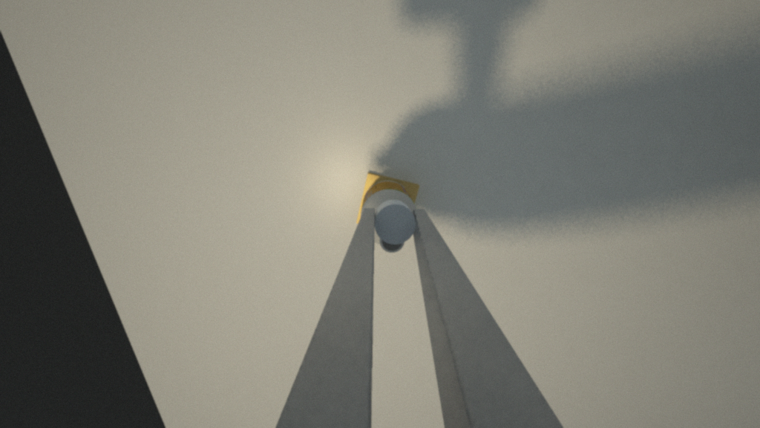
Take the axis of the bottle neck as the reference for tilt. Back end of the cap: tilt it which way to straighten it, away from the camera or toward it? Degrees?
Away from the camera, 6°

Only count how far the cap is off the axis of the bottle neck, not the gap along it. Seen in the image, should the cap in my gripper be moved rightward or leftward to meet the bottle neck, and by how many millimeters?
Leftward, 2.6 mm

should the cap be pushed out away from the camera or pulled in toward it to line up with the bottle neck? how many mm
pushed out away from the camera, 17.8 mm

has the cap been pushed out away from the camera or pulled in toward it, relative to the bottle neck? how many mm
pulled in toward the camera, 17.8 mm
